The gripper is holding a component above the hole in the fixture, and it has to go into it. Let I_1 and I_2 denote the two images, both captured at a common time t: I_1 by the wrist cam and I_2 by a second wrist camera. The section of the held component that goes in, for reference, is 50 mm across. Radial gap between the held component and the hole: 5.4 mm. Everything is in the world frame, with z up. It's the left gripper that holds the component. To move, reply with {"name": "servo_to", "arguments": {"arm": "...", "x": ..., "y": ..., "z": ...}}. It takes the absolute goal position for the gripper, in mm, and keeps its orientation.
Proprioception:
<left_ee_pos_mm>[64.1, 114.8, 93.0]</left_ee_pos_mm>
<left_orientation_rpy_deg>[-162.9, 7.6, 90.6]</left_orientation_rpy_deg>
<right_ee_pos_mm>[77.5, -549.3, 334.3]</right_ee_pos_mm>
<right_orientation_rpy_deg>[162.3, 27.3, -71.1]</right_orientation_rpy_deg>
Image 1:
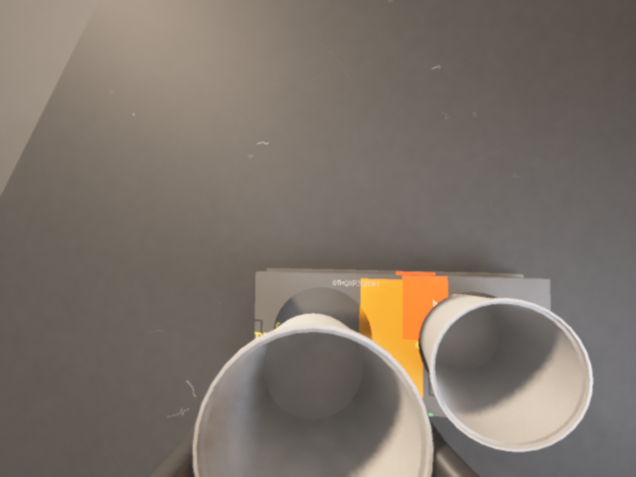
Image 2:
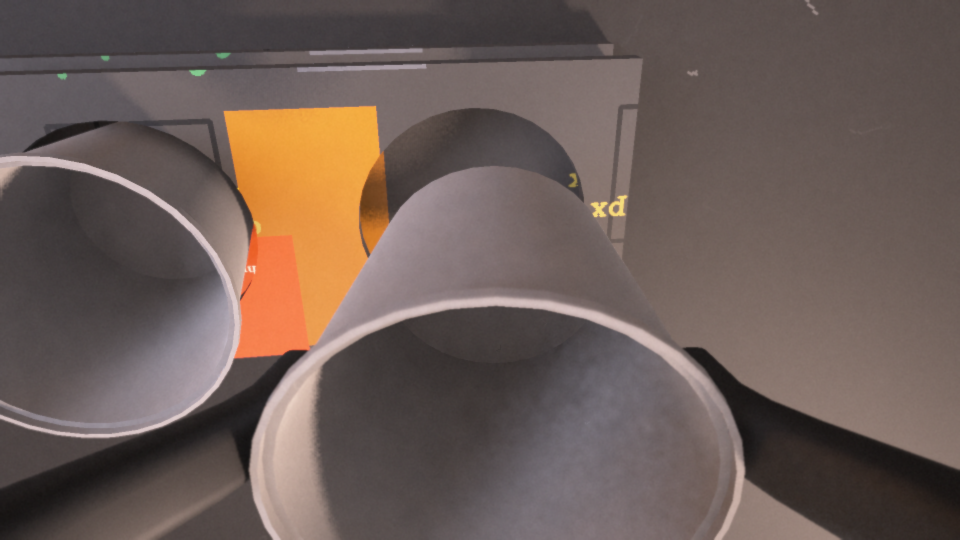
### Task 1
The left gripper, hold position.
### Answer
{"name": "servo_to", "arguments": {"arm": "left", "x": 64.1, "y": 114.8, "z": 93.0}}
